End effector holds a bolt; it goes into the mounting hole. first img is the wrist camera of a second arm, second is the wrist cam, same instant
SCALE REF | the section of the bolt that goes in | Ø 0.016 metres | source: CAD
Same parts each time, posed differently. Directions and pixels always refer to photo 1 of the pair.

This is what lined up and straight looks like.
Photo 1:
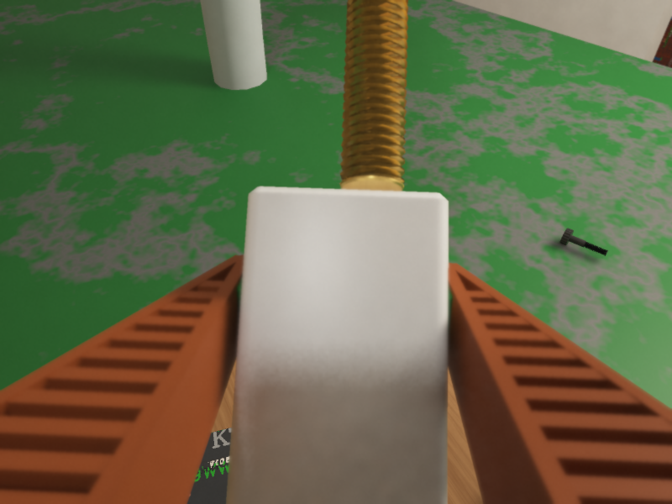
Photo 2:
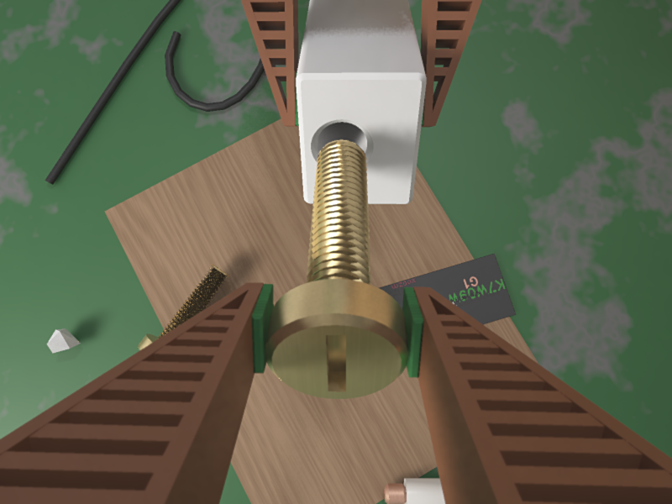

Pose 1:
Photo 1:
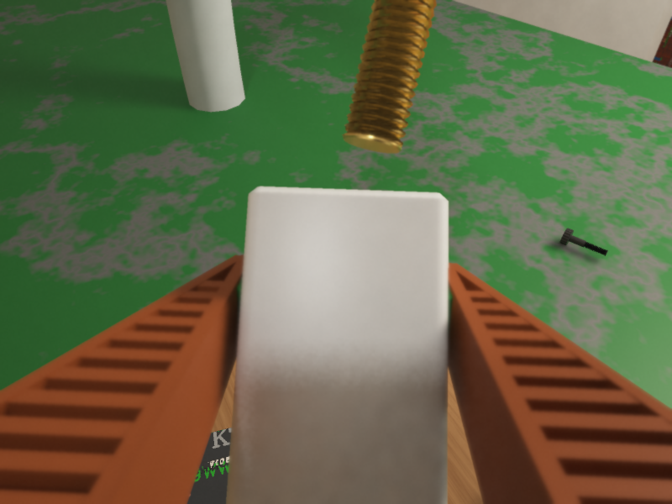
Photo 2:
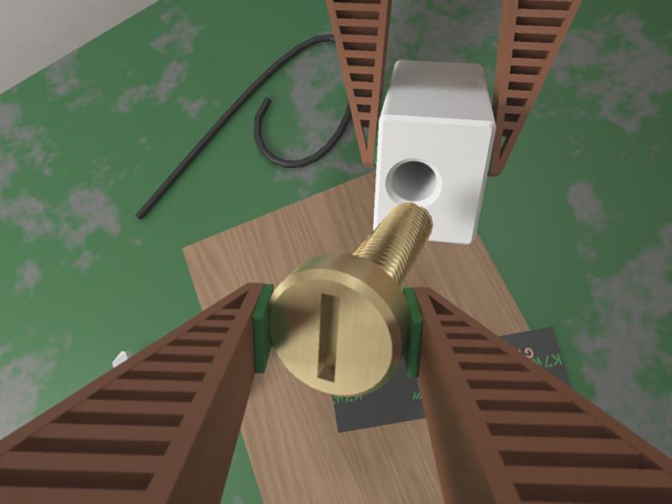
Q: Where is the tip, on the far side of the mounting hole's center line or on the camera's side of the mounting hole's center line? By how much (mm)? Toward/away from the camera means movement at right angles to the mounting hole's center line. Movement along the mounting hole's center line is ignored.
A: far side, 4.5 mm
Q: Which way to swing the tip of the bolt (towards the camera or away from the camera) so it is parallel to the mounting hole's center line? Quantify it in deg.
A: towards, 11°
